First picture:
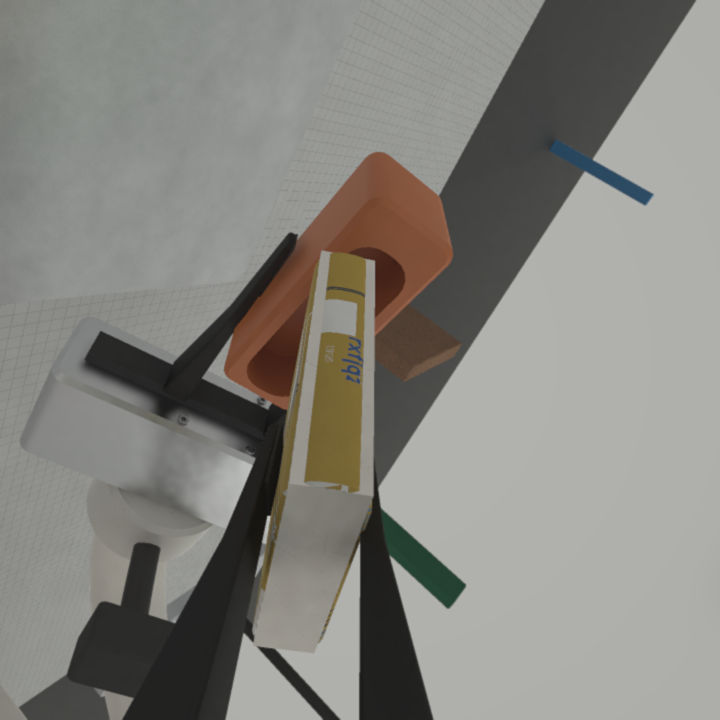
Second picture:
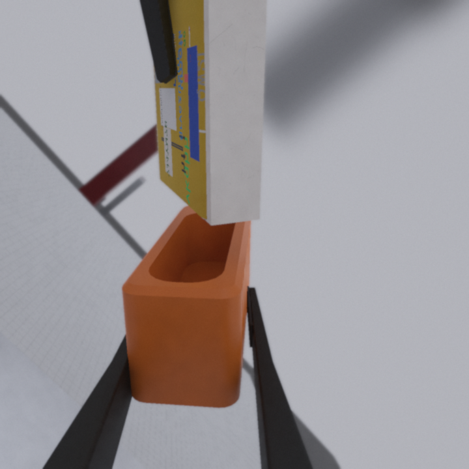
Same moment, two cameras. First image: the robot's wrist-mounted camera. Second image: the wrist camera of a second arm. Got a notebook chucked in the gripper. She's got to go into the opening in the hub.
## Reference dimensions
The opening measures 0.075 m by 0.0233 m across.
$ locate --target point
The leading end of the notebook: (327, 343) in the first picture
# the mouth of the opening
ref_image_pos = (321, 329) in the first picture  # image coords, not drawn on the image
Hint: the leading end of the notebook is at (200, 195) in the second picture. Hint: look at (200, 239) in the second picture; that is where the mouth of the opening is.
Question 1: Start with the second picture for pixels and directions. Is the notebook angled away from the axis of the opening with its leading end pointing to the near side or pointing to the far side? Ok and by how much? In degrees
Far side, 2°
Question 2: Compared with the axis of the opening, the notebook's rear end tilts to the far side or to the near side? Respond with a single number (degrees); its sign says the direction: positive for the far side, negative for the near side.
-2
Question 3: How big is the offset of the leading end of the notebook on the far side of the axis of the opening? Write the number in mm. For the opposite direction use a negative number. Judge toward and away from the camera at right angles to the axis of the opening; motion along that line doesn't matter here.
6
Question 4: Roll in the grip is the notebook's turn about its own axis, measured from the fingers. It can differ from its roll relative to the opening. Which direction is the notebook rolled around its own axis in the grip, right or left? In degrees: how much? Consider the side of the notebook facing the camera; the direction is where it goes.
Left, 12°
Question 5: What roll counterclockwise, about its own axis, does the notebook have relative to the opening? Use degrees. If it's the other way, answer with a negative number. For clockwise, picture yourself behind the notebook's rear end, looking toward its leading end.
27
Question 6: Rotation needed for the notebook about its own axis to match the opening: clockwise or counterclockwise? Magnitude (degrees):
Clockwise, 27°
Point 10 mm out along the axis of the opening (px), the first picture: (319, 346)
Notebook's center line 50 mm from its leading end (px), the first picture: (315, 463)
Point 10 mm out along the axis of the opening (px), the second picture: (200, 213)
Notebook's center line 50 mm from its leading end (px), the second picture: (197, 49)
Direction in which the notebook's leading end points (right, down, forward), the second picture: [0.00, 0.94, 0.34]
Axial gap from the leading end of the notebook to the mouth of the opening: 15 mm
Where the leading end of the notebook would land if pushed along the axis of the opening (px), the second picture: (200, 233)
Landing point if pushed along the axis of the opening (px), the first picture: (330, 316)
